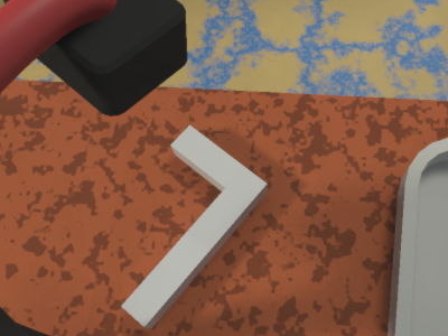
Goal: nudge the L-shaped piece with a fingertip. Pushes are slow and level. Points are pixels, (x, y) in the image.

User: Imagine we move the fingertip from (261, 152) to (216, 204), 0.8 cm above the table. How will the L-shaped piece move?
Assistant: It slides along with almost no turn.
